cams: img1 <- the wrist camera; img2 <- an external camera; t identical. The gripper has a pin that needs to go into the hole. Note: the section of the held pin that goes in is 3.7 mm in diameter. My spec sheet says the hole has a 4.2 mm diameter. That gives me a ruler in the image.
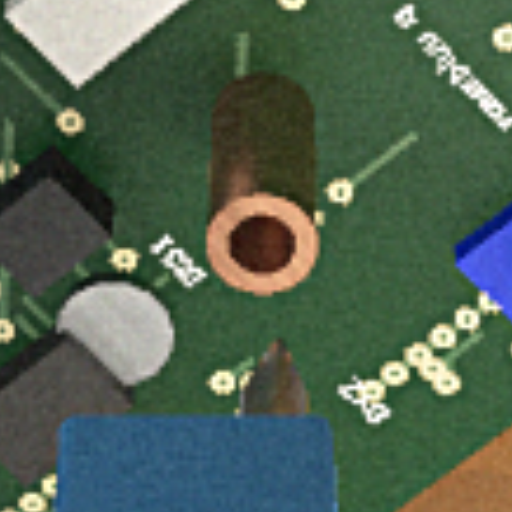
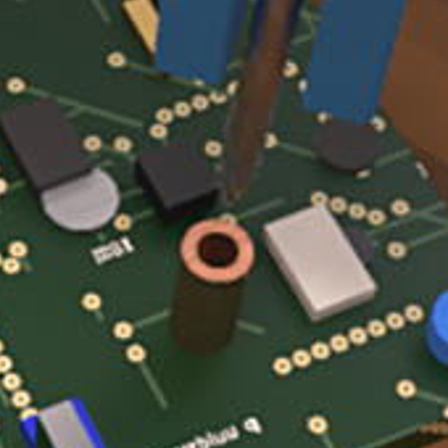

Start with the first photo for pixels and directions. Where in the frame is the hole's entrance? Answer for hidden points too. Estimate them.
[261, 244]
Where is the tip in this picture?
[279, 342]
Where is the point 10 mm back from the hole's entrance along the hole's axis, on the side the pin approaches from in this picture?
[260, 337]
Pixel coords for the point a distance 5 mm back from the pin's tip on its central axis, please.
[274, 392]
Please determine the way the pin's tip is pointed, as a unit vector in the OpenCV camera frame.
[0.09, -0.28, 0.95]
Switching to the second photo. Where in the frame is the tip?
[228, 203]
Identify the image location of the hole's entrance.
[217, 250]
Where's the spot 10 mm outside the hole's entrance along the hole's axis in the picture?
[229, 196]
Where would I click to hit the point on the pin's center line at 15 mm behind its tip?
[252, 109]
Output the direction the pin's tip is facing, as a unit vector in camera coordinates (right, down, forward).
[0.01, 0.58, 0.82]
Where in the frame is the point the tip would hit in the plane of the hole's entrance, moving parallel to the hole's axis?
[216, 259]
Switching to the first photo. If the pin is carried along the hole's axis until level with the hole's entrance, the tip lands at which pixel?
[279, 243]
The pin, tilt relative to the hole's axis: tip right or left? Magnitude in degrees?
3° right
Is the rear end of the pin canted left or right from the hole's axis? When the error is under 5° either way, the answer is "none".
none
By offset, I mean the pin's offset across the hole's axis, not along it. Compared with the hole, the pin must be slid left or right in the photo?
Left
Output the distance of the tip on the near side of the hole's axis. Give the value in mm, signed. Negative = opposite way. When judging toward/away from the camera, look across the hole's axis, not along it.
0.1
